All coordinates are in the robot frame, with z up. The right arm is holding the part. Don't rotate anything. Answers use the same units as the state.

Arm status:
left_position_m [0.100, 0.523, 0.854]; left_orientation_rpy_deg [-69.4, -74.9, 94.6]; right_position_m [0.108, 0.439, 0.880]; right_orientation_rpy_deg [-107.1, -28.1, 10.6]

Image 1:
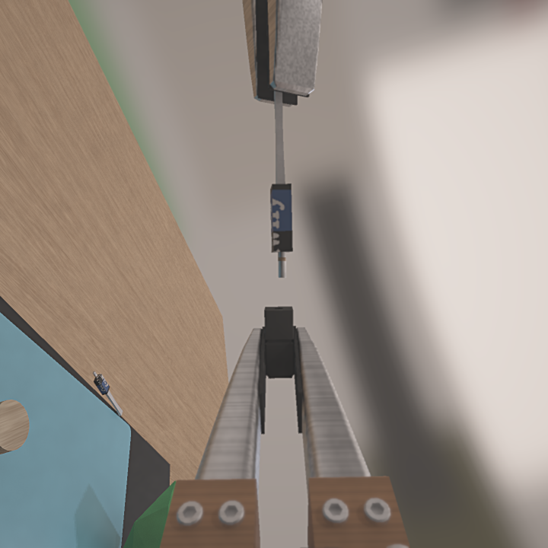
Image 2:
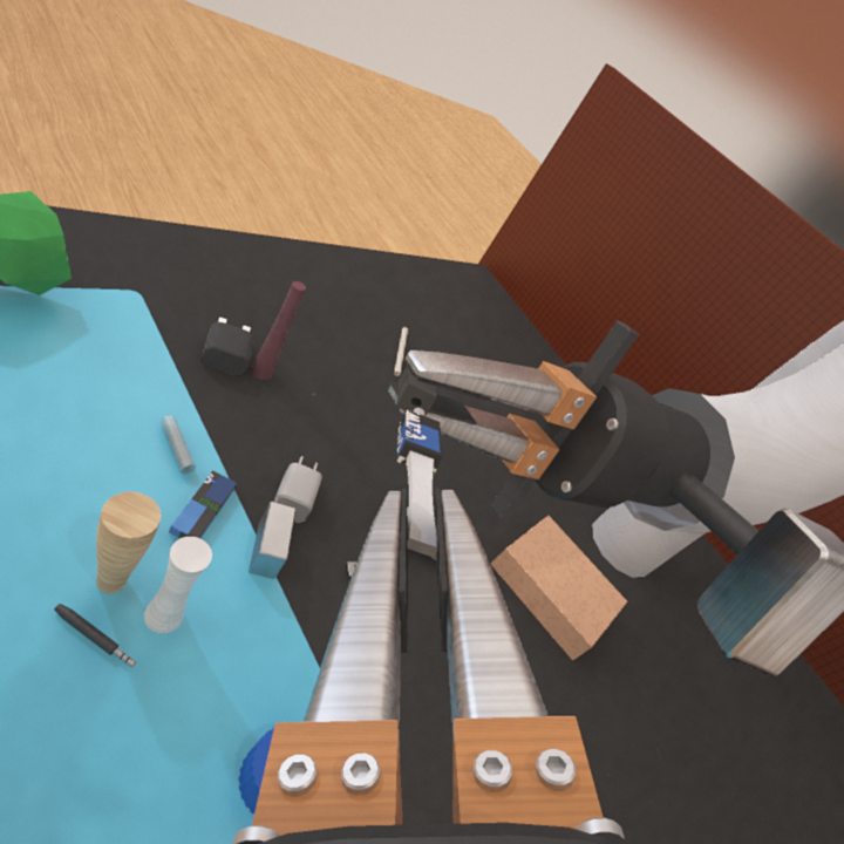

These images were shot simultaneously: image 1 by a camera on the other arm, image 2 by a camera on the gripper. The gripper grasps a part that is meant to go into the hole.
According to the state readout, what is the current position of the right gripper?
[0.108, 0.439, 0.880]
